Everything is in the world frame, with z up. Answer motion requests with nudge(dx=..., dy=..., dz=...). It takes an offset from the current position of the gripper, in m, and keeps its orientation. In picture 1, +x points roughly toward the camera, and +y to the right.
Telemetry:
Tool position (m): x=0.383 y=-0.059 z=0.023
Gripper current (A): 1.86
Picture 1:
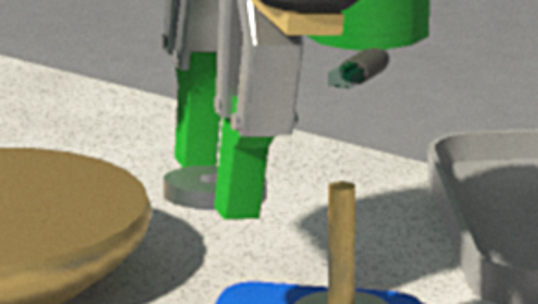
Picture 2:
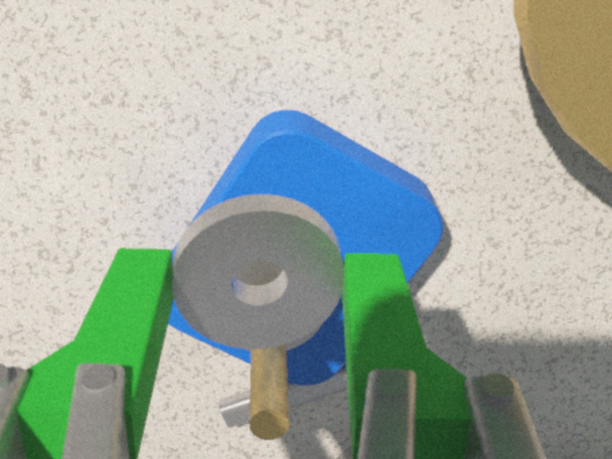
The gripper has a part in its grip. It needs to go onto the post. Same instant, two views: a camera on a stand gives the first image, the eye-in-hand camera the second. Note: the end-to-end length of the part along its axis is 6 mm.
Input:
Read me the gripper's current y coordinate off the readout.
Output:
-0.059 m

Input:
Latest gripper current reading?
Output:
1.86 A
